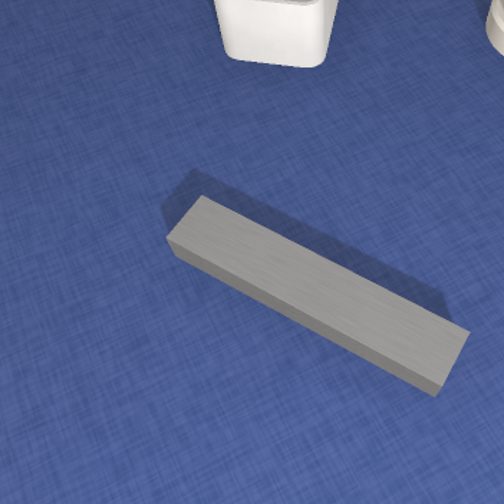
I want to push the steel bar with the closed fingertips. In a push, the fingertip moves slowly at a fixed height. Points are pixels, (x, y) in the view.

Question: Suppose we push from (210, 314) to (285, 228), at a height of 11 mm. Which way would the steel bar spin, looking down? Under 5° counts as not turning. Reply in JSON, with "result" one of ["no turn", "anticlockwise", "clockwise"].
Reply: {"result": "clockwise"}
